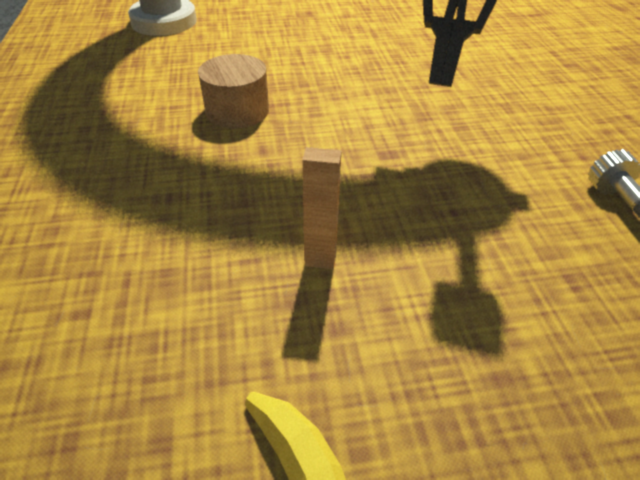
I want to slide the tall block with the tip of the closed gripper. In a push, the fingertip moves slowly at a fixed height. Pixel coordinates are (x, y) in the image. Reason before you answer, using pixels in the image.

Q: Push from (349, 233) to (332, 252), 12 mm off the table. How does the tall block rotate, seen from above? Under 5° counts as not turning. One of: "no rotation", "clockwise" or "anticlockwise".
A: Center of mass: (321, 213)
Looking along the push, its line passes 9 mm left of the center of mass.
Pushing on the left turns it clockwise.
Answer: clockwise
